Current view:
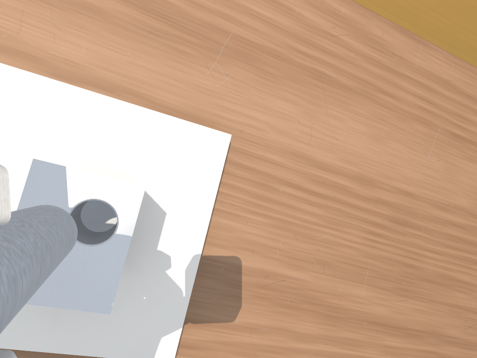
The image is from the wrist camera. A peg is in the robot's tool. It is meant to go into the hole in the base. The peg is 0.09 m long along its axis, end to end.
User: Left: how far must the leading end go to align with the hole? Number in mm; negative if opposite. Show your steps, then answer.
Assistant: Leading end at [44, 234], hole at [93, 222]
Gap along the axis ≈ 43.3 mm
Pushed straight in, it lands at [67, 220]
Its miss has a component of 25.3 px left
Scale that way ≈ 2.96 px/mm
Offset = 25.3 / 2.96 = 8.5 mm
So: -8.5

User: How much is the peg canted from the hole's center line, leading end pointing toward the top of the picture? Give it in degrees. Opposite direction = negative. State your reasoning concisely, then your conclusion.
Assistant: Leading end at [44, 234]
30 mm back along its center line: [13, 252]
If it were straight, that would be at [13, 252]
The difference has a component of 0.0 px toward the top of the picture
At about 5.18 px/mm, that's 0.0 / 5.18 = 0.0 mm
Its back end leans asin(0.0 / 30) = 0° that way
So: 0

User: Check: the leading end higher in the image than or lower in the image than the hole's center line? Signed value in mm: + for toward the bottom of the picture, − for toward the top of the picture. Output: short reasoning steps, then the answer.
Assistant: Leading end at [44, 234], hole at [93, 222]
Gap along the axis ≈ 43.3 mm
Pushed straight in, it lands at [67, 220]
Its miss has a component of 2.7 px toward the top of the picture
Scale that way ≈ 2.66 px/mm
Offset = 2.7 / 2.66 = 1.0 mm
So: -1.0

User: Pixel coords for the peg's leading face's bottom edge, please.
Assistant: [44, 264]

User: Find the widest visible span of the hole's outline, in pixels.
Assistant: 49 px

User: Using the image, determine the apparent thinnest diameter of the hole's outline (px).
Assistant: 44 px

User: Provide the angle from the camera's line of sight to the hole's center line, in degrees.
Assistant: 7°

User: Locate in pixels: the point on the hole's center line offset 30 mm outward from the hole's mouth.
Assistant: [85, 231]

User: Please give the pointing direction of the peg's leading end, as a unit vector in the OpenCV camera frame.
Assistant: [-0.36, 0.03, 0.93]

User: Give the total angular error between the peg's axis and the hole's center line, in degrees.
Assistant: 0°
